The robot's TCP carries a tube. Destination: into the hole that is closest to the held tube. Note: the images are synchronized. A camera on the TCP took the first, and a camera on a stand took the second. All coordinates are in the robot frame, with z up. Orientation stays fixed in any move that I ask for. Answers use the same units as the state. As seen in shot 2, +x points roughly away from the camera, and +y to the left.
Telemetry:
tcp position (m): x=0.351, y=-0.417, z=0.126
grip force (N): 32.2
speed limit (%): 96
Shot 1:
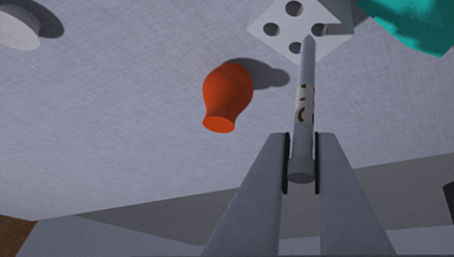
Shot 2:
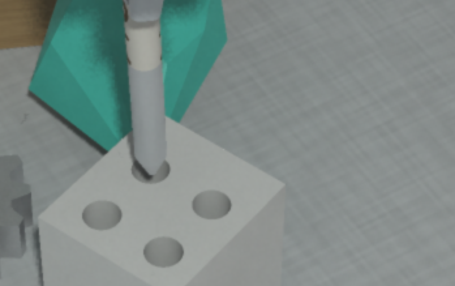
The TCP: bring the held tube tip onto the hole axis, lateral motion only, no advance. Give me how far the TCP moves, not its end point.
x=0.006, y=0.001, z=0.000

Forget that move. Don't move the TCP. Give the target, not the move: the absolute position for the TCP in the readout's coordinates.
x=0.351, y=-0.417, z=0.126
